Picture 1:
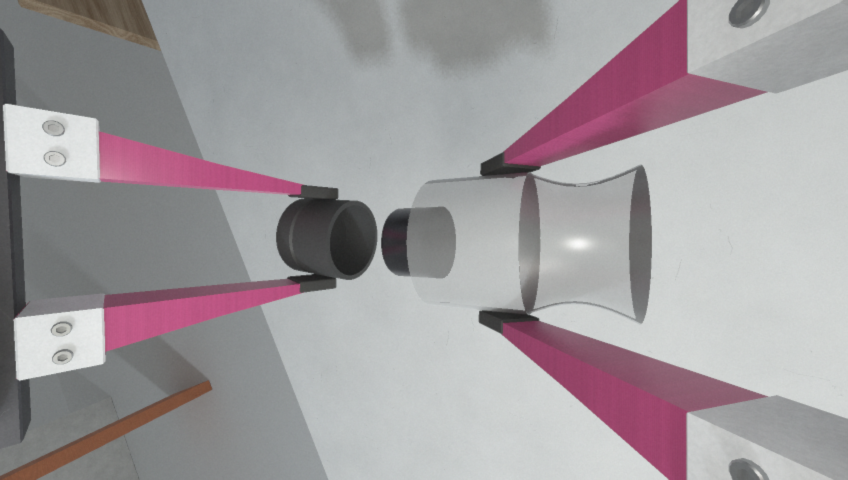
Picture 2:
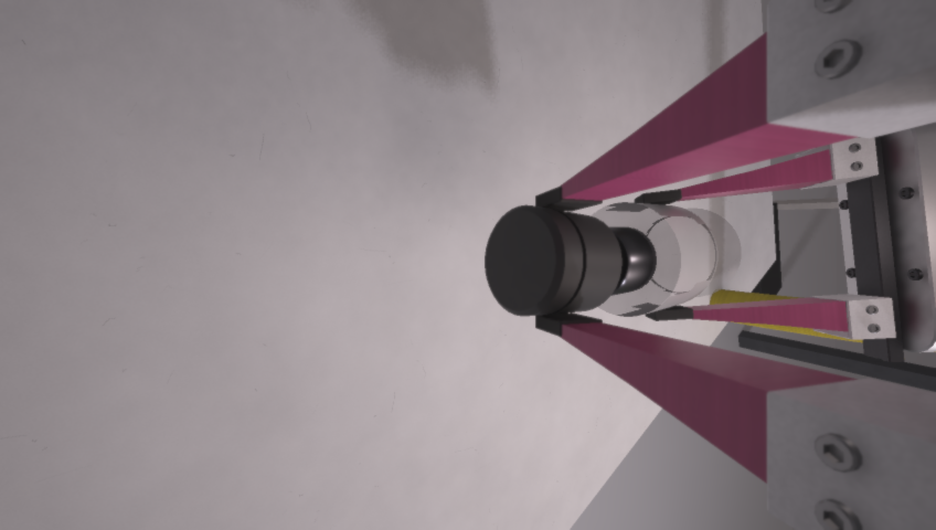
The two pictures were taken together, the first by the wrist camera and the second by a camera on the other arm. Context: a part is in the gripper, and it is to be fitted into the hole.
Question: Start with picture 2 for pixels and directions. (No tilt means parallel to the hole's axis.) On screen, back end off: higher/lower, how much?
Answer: Higher, 5°
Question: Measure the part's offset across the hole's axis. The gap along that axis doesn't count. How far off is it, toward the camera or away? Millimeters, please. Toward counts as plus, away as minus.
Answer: -5.4 mm
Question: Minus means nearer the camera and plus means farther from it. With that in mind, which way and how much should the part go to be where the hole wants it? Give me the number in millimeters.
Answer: -5.4 mm
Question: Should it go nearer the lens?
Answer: Yes
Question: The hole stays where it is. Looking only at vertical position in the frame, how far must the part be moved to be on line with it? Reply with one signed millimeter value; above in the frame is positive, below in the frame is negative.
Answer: -0.7 mm
